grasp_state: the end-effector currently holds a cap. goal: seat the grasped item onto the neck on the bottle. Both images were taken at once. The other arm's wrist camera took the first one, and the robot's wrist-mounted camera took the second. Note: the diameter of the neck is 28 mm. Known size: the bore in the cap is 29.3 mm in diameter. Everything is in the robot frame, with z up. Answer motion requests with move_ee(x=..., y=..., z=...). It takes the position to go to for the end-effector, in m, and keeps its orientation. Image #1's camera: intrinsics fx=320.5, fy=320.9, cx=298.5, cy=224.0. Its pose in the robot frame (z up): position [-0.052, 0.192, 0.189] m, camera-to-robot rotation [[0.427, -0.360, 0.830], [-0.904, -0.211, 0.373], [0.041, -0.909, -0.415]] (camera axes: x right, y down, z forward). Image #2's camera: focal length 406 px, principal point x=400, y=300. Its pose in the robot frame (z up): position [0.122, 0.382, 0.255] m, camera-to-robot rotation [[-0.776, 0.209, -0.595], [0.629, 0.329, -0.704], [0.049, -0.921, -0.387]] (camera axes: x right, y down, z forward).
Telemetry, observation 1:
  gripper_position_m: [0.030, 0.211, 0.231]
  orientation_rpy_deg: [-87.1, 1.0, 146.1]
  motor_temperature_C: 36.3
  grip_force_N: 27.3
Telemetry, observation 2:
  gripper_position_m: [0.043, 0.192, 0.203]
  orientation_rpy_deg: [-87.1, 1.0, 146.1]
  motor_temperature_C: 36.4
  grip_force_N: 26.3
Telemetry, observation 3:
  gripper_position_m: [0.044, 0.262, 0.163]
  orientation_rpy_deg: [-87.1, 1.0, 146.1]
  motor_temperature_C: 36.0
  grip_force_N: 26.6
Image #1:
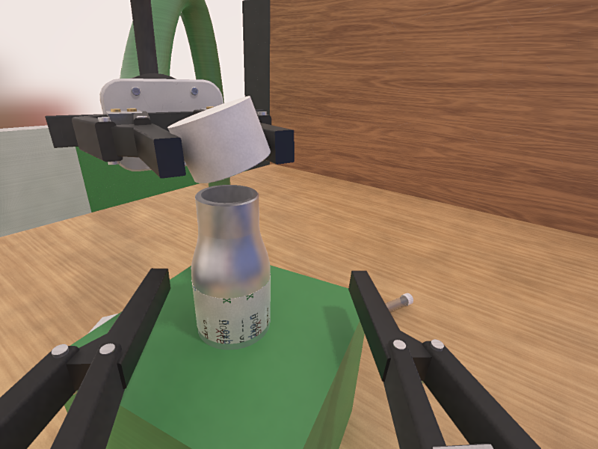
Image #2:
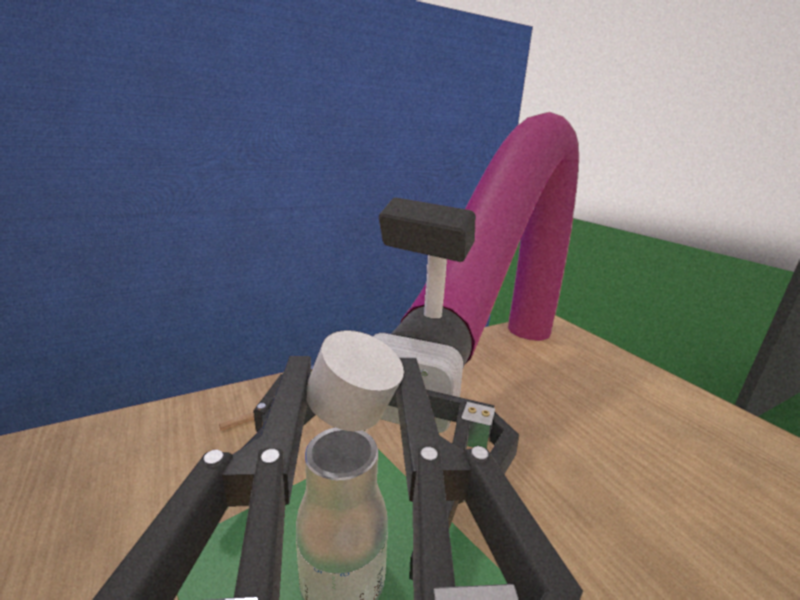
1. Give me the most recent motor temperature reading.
36.0 C
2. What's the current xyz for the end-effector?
[0.044, 0.262, 0.163]
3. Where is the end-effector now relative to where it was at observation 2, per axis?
[0.001, 0.070, -0.040]
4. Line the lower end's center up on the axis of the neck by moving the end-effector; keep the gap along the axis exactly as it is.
move_ee(x=0.051, y=0.271, z=0.163)
